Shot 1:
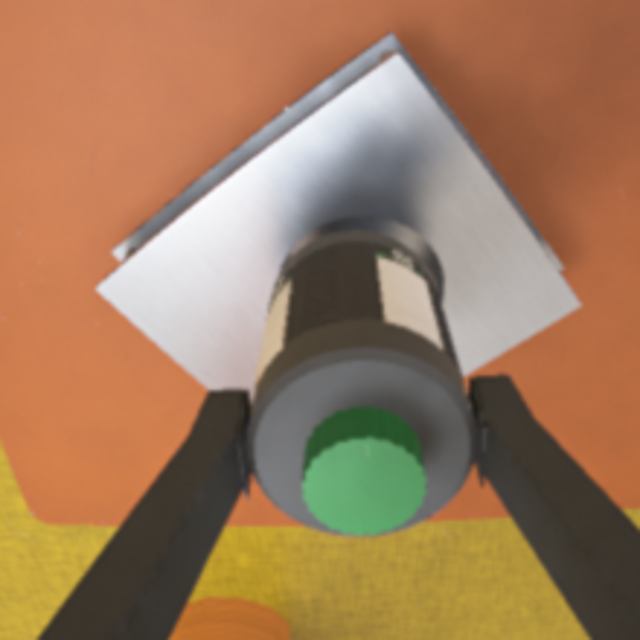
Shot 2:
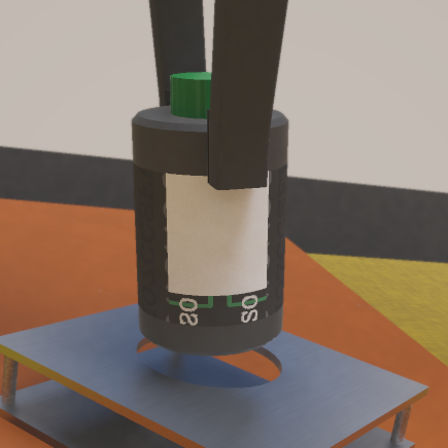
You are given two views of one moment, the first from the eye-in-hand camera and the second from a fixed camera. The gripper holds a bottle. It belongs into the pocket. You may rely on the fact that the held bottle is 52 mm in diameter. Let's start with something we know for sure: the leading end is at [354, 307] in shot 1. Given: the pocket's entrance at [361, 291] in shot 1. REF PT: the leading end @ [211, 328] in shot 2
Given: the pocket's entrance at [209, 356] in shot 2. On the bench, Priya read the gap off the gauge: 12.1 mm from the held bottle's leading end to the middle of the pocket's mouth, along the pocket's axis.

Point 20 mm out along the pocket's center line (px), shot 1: [363, 327]
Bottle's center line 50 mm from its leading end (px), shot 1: [359, 392]
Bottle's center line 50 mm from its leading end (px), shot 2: [210, 193]
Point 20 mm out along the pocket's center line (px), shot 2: [217, 306]
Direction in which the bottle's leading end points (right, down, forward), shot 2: [-0.01, 0.93, 0.36]
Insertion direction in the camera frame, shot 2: [-0.15, 0.94, 0.30]
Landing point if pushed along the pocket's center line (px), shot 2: [206, 359]
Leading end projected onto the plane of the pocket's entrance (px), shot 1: [353, 287]
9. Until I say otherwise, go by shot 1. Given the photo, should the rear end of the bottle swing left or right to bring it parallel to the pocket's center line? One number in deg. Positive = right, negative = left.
0
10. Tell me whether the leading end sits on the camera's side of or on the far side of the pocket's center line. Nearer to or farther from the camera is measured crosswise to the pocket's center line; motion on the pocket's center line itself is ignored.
Camera's side
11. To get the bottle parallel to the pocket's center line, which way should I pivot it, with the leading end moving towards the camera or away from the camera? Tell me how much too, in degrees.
Towards, 9 degrees
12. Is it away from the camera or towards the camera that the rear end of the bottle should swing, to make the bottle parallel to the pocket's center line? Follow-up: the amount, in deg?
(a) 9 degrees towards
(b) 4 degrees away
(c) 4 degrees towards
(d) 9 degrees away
d
